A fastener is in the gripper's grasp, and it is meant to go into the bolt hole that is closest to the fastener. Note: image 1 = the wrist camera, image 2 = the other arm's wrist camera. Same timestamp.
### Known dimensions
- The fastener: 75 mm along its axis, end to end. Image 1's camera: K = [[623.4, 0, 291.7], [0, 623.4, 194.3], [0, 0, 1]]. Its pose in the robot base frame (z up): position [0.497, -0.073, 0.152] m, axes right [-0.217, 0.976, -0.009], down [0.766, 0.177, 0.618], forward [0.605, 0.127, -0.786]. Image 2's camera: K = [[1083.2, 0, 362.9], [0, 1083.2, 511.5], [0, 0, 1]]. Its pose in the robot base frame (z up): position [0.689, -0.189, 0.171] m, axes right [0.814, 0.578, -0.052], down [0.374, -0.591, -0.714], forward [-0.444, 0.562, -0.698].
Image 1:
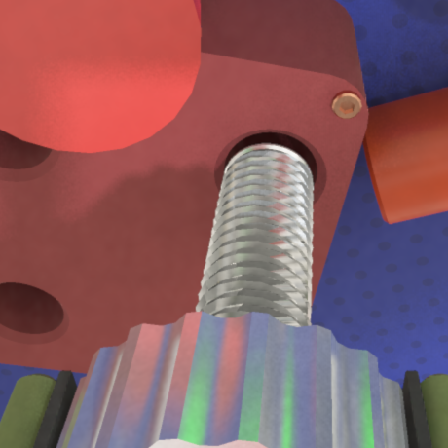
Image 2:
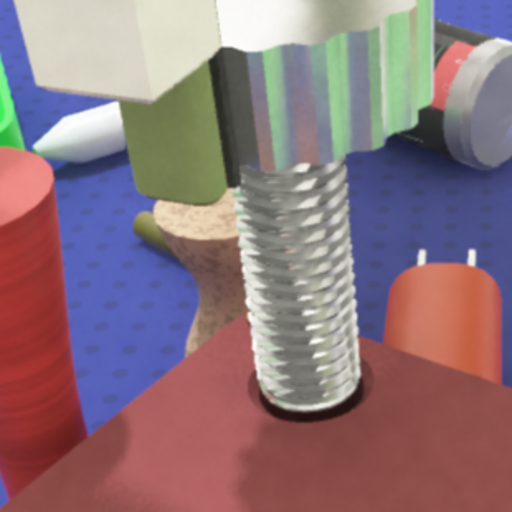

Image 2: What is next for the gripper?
It's lined up and straight, so slide it straight in.
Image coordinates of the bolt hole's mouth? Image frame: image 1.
(270, 177)
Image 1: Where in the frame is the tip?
(268, 178)
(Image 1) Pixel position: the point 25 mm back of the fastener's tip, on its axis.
(259, 259)
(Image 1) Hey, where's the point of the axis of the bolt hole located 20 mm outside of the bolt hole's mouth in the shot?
(266, 238)
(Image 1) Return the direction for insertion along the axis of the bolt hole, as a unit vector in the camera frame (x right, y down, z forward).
[0.01, -0.62, 0.79]
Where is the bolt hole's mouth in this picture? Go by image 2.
(310, 382)
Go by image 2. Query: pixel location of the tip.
(309, 381)
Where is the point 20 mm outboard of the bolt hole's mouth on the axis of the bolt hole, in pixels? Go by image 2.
(301, 294)
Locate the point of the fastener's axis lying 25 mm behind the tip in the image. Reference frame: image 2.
(298, 272)
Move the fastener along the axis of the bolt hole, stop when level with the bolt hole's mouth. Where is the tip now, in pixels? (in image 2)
(309, 383)
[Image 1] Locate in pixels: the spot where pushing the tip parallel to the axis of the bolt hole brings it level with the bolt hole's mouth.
(268, 177)
